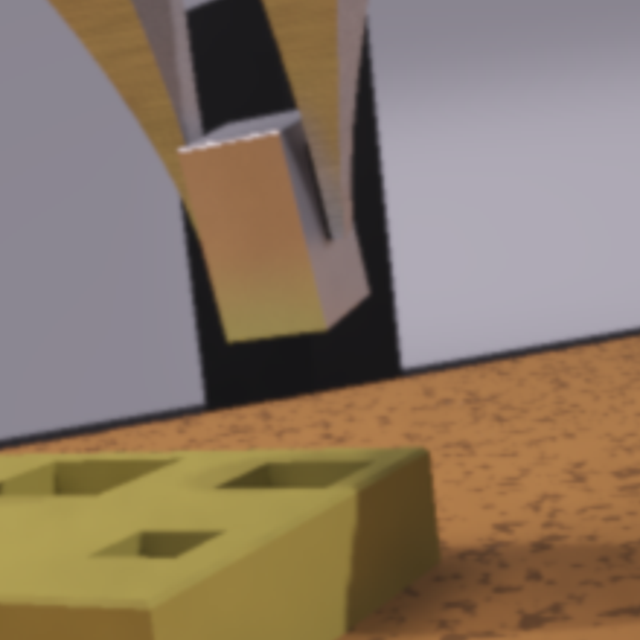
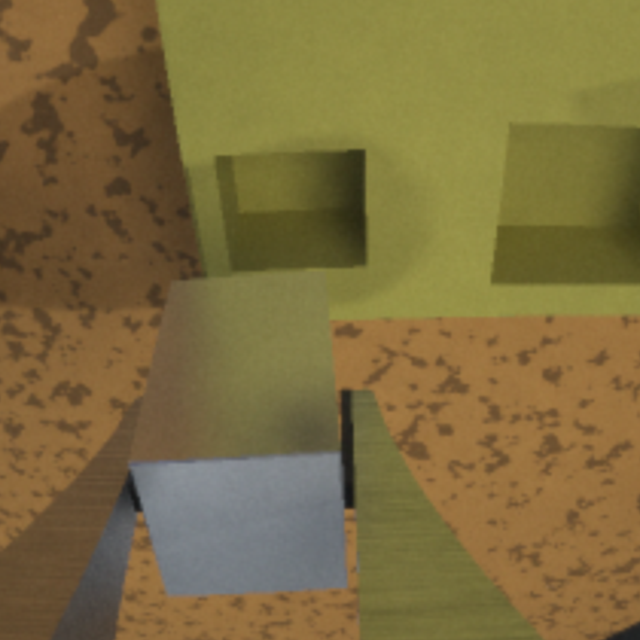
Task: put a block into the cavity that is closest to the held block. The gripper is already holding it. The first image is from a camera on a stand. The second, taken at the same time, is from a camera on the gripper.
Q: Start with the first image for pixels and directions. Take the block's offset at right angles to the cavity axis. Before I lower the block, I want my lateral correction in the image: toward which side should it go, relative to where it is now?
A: The left.

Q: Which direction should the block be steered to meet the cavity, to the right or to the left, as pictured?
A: It should be steered to the left.

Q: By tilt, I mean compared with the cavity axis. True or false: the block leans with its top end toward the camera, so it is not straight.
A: True

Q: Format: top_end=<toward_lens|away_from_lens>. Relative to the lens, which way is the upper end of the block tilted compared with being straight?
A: top_end=toward_lens

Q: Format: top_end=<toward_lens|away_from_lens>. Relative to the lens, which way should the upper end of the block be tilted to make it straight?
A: top_end=away_from_lens

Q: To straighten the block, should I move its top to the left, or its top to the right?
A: Top to the right

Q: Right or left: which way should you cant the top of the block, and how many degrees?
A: Right, 7.6 degrees

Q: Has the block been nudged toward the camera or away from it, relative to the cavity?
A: Toward it

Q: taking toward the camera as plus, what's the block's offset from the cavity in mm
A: +2.7 mm
